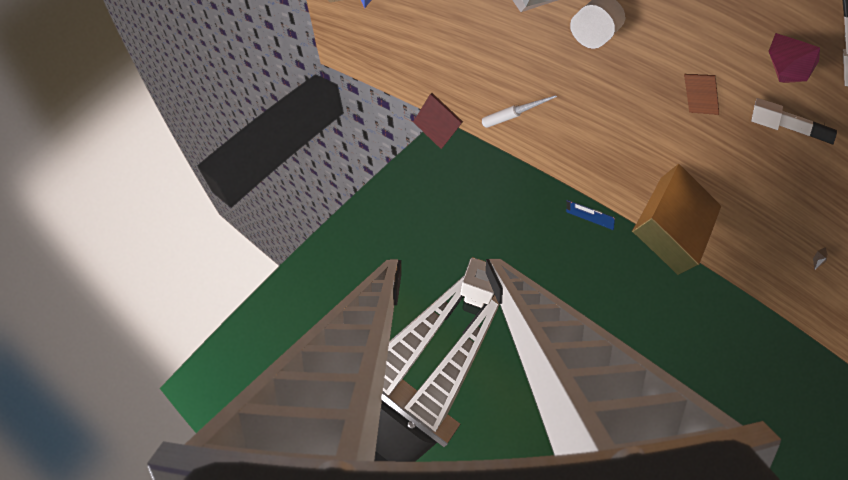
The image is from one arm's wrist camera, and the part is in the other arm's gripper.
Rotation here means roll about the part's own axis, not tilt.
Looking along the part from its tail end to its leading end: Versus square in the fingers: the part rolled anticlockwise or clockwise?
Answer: clockwise
